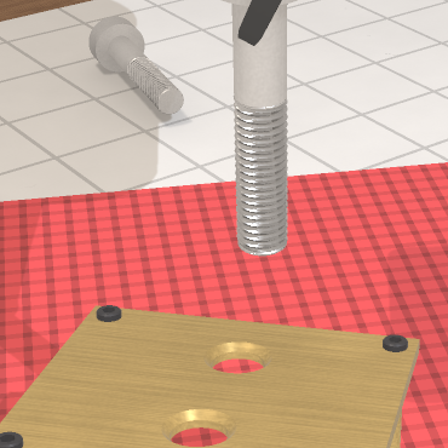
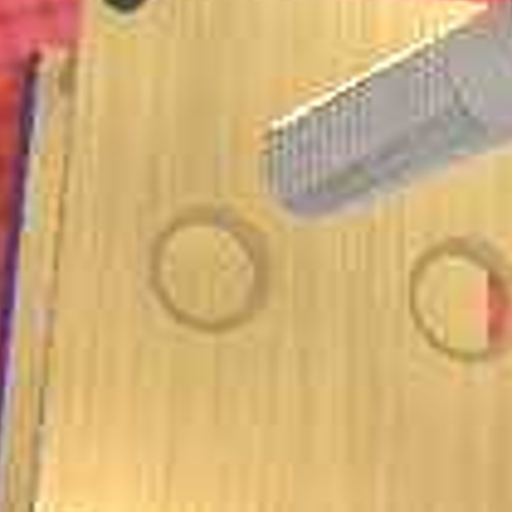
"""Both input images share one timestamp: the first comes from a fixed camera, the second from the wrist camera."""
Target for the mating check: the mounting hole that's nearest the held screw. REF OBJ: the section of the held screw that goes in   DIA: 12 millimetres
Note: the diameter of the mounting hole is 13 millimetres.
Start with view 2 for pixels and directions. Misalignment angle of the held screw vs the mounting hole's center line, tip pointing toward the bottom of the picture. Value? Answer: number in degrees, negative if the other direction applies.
+1

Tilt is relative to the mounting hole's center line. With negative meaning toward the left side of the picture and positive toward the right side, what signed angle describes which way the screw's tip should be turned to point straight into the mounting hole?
+10°

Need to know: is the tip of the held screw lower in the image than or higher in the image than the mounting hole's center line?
higher

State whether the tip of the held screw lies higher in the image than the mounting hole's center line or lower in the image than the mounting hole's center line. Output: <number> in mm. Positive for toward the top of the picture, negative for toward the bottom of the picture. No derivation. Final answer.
+6.2

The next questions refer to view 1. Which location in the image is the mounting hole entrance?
[238, 357]

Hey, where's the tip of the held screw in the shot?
[262, 243]

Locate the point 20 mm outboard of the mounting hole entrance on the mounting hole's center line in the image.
[238, 282]

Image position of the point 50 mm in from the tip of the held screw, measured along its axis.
[260, 49]

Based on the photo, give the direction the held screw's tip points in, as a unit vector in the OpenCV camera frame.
[-0.05, 0.84, 0.54]

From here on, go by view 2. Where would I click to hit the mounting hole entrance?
[211, 268]

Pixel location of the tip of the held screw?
[305, 167]

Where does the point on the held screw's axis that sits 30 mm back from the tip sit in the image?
[451, 97]

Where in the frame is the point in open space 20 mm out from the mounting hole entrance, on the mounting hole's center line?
[252, 240]

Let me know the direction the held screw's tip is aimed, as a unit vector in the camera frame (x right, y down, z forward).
[-0.32, 0.32, 0.89]

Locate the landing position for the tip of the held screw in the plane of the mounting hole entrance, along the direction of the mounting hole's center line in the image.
[233, 221]

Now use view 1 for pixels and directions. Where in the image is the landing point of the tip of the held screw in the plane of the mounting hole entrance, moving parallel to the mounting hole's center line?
[261, 364]

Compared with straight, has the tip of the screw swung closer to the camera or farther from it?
farther

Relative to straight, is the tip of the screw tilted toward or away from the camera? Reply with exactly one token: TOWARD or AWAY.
AWAY

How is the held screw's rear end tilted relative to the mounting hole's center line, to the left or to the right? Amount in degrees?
left, 1°
